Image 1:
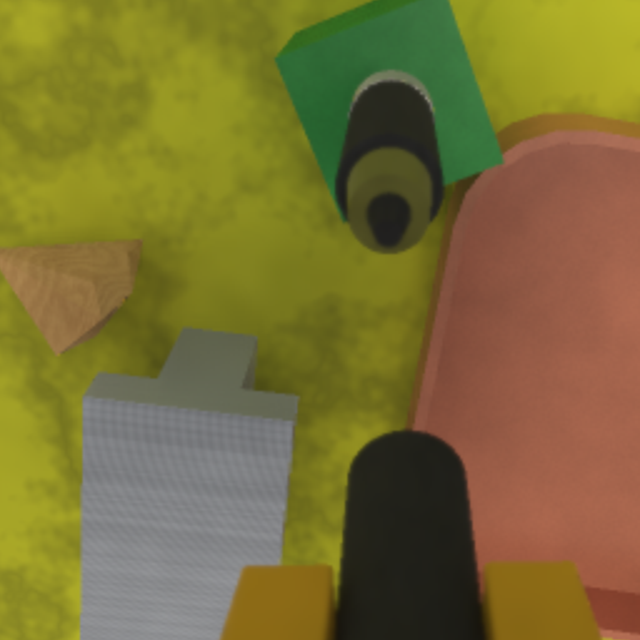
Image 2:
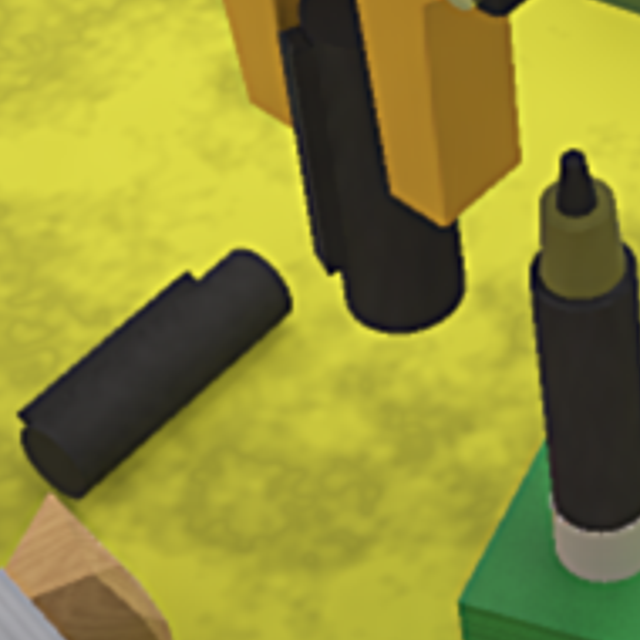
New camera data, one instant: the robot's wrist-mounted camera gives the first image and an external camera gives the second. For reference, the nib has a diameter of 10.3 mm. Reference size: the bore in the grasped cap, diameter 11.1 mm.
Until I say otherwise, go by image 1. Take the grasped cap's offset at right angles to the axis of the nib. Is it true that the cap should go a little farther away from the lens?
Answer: No

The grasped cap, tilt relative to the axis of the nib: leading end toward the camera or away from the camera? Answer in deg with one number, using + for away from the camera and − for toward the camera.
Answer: 0
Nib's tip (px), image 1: (388, 233)
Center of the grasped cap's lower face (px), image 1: (407, 481)
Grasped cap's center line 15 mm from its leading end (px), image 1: (408, 554)
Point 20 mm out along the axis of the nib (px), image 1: (386, 297)
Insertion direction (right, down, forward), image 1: [0.00, -0.42, 0.91]
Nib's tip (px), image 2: (572, 157)
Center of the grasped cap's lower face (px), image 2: (405, 290)
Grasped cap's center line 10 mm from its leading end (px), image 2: (397, 229)
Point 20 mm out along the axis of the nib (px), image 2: (561, 35)
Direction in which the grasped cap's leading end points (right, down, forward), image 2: [-0.01, 0.77, 0.63]
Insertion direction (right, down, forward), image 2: [-0.01, 0.77, 0.63]
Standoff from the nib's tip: 2.7 mm
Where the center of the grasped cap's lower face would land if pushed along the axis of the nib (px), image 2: (408, 306)
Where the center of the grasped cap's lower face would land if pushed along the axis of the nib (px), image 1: (406, 470)

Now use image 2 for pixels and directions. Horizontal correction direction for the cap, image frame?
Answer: right
